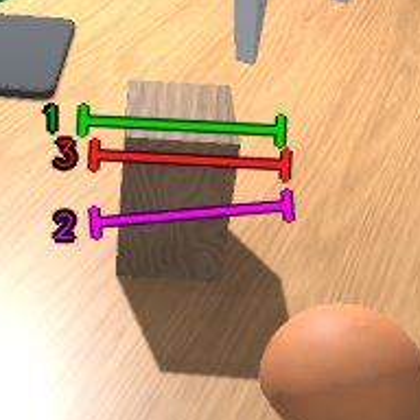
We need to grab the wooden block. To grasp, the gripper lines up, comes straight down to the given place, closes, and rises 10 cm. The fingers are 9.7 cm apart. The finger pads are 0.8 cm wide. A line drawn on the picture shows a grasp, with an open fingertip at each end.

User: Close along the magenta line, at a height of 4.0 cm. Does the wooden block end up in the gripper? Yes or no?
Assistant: No
